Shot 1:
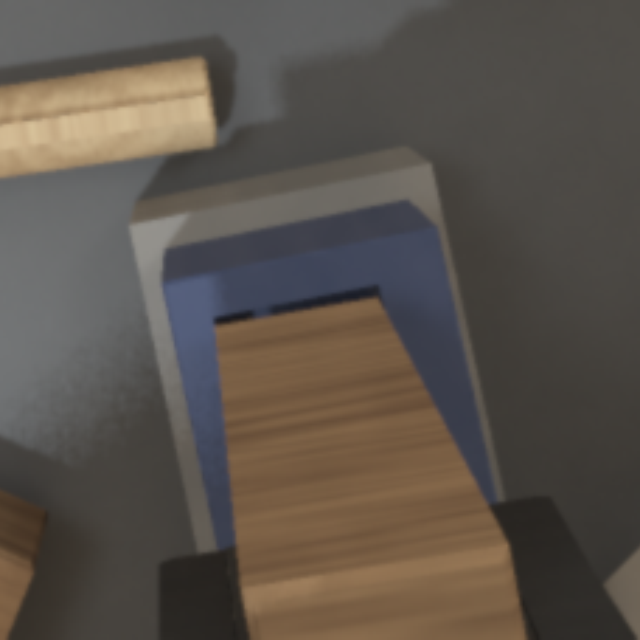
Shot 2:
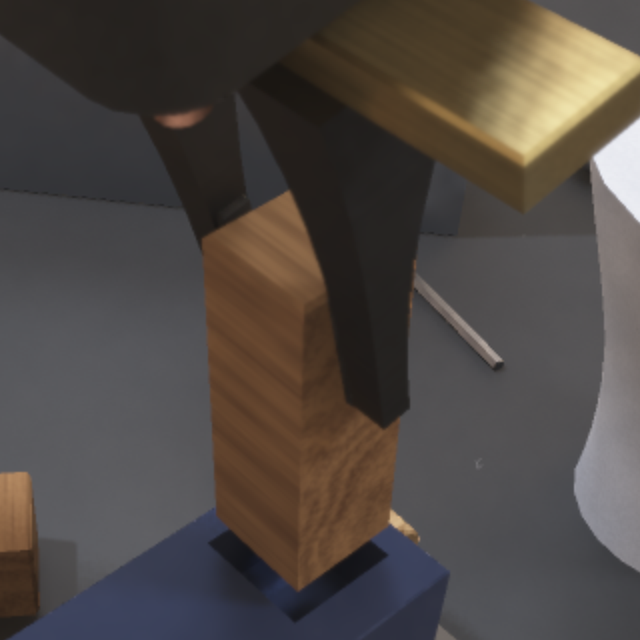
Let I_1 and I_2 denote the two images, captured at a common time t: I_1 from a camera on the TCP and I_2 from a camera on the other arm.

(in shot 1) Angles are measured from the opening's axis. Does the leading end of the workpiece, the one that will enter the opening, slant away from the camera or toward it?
toward
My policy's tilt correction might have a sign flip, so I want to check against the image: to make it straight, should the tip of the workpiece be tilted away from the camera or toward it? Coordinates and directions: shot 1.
The tip should be tilted away from the camera.
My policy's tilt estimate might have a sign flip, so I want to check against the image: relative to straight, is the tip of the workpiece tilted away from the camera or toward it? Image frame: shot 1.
The tip is tilted toward the camera.
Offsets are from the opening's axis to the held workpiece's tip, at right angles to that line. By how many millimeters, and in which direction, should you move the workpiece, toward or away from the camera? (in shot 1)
1 mm away from the camera
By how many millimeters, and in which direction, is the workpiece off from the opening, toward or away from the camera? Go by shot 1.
1 mm toward the camera
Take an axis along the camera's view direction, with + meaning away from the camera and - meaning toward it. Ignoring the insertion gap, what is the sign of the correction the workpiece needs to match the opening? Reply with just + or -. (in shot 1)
+
